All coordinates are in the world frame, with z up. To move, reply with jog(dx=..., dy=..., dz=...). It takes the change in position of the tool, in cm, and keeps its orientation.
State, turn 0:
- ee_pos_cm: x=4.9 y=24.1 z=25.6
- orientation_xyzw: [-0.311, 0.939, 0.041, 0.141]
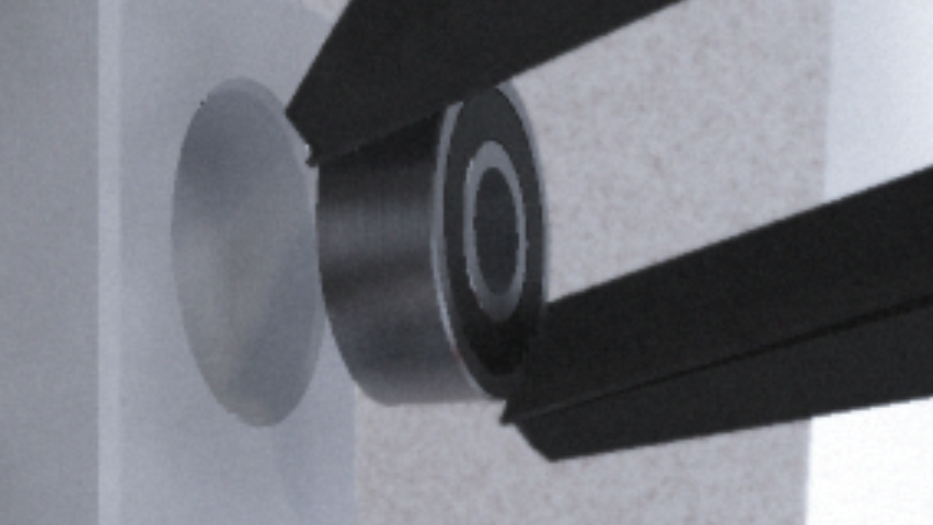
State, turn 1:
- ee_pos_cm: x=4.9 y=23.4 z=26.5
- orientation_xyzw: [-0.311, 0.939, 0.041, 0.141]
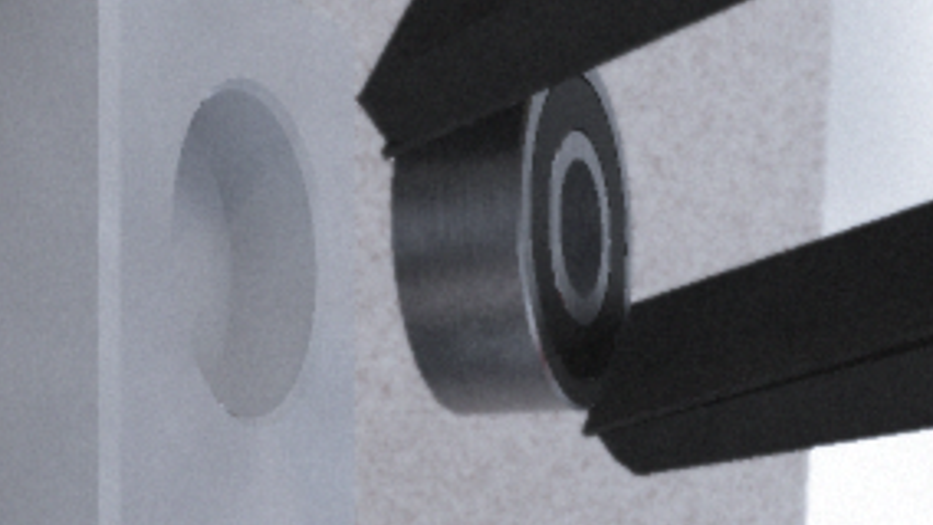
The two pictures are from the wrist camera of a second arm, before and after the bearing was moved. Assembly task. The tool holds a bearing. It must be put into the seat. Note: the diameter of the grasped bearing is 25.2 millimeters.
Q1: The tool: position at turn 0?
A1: x=4.9 y=24.1 z=25.6
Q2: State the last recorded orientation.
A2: [-0.311, 0.939, 0.041, 0.141]
